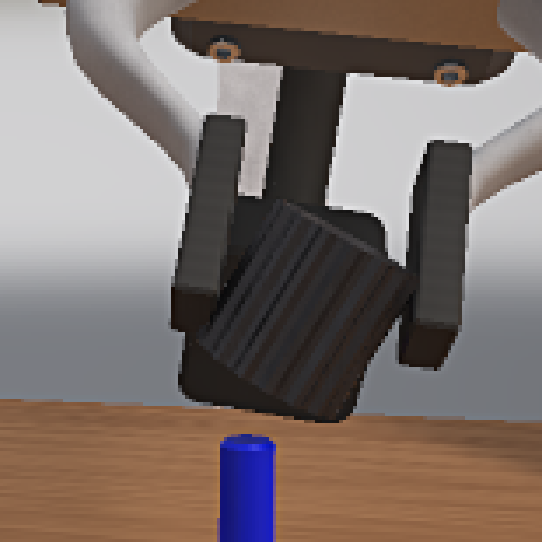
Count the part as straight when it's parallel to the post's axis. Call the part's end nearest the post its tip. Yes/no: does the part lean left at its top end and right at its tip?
no
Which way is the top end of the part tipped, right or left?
It's tipped right.
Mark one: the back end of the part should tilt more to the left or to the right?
left
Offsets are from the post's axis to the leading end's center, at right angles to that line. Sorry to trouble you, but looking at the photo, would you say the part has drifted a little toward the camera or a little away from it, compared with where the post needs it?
away
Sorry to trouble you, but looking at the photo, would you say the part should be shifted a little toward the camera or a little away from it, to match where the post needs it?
toward
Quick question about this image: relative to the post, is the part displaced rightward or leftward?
It's displaced rightward.
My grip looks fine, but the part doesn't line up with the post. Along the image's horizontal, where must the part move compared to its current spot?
To the left of it.
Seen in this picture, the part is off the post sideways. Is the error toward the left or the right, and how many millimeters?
Toward the right, 1.9 mm
